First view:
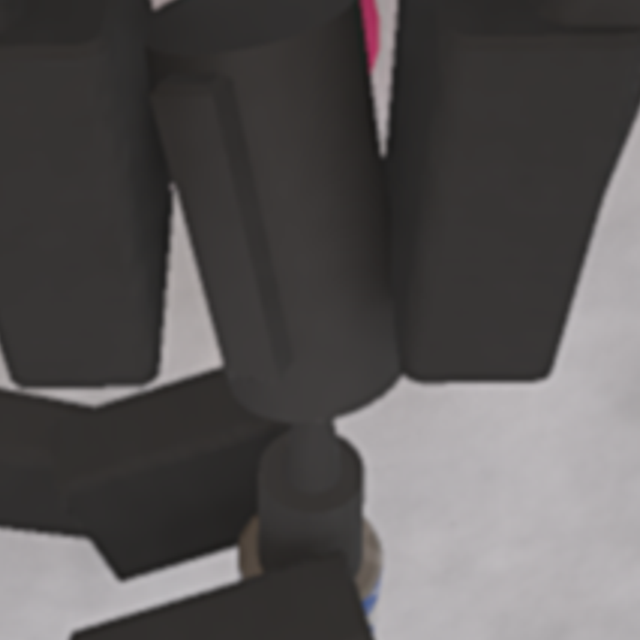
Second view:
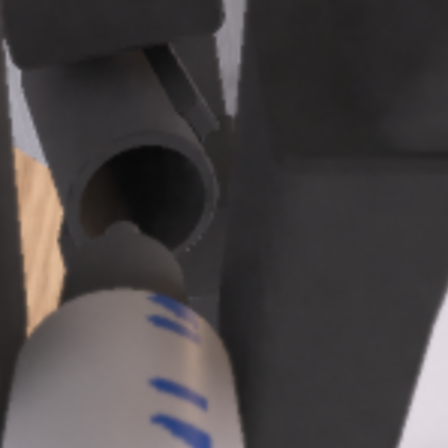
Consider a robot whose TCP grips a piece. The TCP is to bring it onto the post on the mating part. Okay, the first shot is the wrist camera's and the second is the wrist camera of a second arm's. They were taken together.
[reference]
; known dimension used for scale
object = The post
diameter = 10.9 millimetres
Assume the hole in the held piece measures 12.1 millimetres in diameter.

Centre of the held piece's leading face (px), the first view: (318, 365)
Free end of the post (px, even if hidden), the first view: (313, 403)
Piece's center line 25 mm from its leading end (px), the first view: (258, 66)
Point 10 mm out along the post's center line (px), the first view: (315, 321)
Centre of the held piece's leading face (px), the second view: (143, 205)
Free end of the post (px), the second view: (123, 238)
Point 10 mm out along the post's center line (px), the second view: (123, 193)
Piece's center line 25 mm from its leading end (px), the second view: (91, 88)
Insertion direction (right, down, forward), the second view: [0.00, 0.60, -0.80]
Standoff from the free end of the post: 6.8 mm
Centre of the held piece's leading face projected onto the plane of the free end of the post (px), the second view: (144, 237)
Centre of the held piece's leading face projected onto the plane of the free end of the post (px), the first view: (317, 419)
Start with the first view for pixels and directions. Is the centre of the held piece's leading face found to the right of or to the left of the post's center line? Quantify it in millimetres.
Right, 0.3 mm
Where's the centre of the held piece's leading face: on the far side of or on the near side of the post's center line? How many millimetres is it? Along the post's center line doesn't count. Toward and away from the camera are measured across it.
Near side, 1.8 mm
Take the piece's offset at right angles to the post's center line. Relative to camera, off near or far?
Near
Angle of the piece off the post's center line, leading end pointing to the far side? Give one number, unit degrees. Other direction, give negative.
-10
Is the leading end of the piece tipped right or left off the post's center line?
Right
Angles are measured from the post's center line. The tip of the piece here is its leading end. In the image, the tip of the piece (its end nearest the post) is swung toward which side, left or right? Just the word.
right
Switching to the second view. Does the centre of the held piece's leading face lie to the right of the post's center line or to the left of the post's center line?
Right
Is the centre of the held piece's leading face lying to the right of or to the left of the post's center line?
Right
